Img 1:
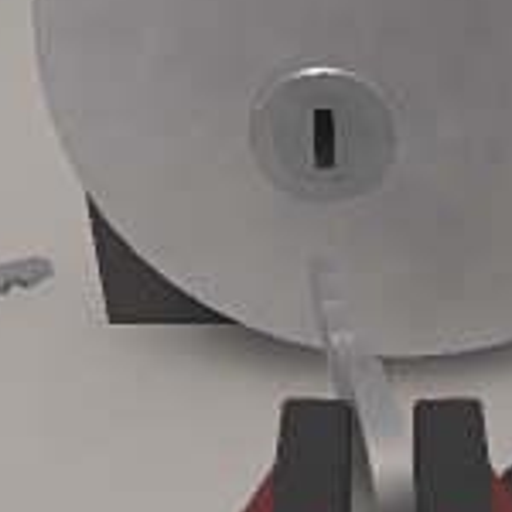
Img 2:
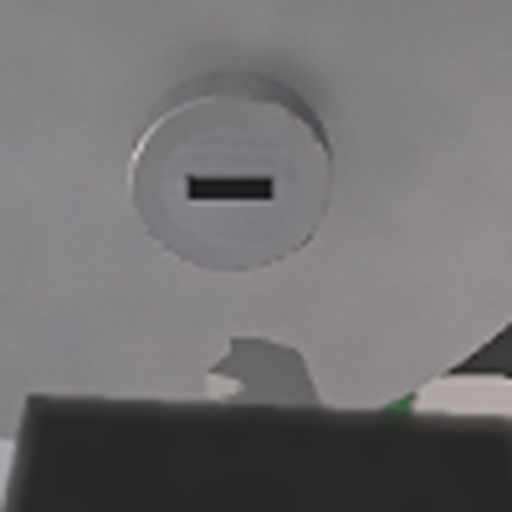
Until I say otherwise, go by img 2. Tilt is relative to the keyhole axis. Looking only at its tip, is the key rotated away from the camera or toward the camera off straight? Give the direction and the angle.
Away from the camera, 10°
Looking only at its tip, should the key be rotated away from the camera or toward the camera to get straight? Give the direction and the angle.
Toward the camera, 10°
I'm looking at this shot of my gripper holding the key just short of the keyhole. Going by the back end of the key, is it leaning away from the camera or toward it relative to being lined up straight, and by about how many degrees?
Toward the camera, 10°
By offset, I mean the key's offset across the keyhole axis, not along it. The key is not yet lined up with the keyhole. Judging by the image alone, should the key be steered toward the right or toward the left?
Toward the left
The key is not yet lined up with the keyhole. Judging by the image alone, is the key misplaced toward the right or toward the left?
Toward the right
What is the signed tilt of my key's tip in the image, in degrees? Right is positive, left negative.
-8°
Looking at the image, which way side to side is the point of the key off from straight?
Left
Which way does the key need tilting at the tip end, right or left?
Right
